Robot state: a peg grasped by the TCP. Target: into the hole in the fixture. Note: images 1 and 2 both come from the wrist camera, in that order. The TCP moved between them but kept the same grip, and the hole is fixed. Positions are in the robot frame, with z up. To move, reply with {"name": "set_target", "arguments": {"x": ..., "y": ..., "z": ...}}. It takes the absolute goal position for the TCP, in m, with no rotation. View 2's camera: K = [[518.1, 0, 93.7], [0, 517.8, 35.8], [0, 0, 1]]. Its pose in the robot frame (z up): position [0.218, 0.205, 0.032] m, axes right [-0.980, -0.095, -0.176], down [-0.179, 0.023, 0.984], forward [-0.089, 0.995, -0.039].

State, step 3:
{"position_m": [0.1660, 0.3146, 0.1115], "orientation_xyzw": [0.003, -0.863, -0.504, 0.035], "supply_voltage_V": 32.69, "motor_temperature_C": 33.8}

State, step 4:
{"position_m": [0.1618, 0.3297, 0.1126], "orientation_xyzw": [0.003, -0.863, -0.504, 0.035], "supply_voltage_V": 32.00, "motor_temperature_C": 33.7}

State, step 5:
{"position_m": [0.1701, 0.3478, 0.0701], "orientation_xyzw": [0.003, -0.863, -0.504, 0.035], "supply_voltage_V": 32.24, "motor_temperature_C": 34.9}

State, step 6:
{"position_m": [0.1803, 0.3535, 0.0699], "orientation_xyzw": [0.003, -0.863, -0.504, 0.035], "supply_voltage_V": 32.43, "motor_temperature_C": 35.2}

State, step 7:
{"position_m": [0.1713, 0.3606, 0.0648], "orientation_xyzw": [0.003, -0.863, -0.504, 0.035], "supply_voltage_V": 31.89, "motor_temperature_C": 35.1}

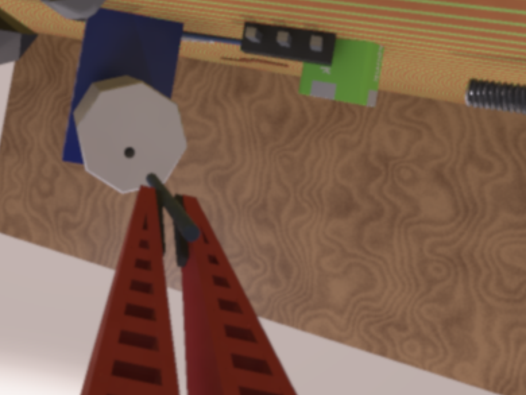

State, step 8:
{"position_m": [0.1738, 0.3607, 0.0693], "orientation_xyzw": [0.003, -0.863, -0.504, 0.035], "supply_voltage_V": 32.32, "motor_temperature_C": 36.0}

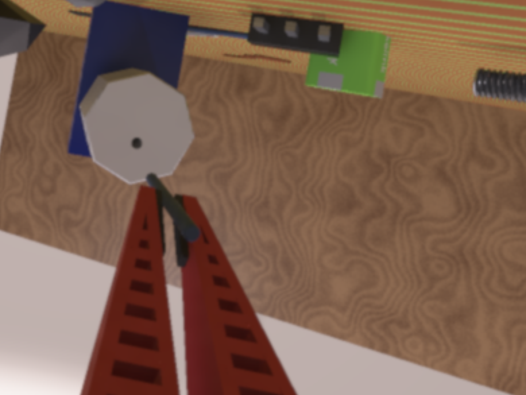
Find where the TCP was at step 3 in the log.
[0.1660, 0.3146, 0.1115]
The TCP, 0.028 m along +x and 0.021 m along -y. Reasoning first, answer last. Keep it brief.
Now at [0.1738, 0.3607, 0.0693]
Move by [0.0280, -0.0210, 0.0000]
x: 0.1738 + 0.0280 = 0.2018
y: 0.3607 - 0.0210 = 0.3397
z: 0.0693 + 0.0000 = 0.0693
Final answer: {"name": "set_target", "arguments": {"x": 0.2018, "y": 0.3397, "z": 0.0693}}
